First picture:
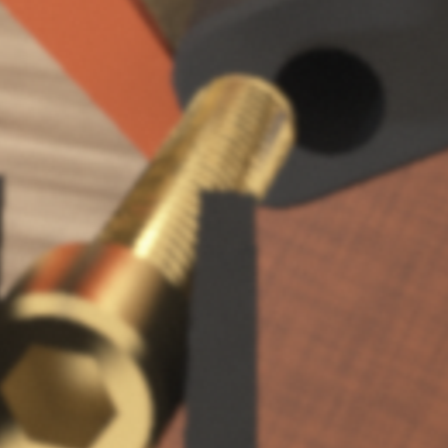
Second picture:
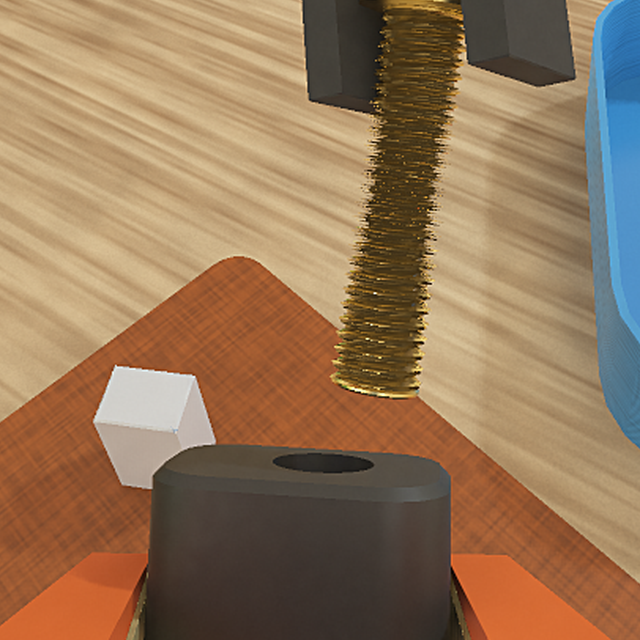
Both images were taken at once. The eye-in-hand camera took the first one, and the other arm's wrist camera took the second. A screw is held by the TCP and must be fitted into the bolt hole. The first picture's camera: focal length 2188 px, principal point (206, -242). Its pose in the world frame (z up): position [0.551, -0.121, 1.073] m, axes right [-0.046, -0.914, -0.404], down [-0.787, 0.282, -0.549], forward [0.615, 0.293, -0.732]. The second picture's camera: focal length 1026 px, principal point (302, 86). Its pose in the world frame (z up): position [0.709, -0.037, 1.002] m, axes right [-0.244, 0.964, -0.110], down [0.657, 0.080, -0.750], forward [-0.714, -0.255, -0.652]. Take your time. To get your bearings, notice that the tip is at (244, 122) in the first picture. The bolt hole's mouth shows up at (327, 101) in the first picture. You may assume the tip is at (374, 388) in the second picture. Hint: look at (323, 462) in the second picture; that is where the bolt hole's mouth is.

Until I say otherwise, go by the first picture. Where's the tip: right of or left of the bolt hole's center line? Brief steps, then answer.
Tip at (244, 122), bolt hole at (327, 101)
Gap along the axis ≈ 8.8 mm
Pushed straight in, it lands at (255, 86)
Its miss has a component of 74.2 px left
Scale that way ≈ 10.36 px/mm
Offset = 74.2 / 10.36 = 7.2 mm
=> Left

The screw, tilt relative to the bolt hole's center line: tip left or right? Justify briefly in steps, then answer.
Tip at (244, 122)
50 mm back along its center line: (65, 391)
If it were straight, that would be at (162, 404)
The difference has a component of 98.0 px left
At about 14.0 px/mm, that's 98.0 / 14.0 = 7.0 mm
Its rear end leans asin(7.0 / 50) = 8° that way, so its tip points right
=> Right
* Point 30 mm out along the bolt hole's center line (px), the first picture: (299, 242)
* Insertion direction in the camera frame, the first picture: [0.13, -0.24, 0.96]
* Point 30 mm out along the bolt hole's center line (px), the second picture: (330, 193)
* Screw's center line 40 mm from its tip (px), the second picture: (425, 26)
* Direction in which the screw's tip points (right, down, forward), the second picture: [-0.15, 0.99, -0.09]
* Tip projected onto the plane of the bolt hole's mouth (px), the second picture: (372, 473)

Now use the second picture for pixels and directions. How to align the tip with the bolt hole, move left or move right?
Left
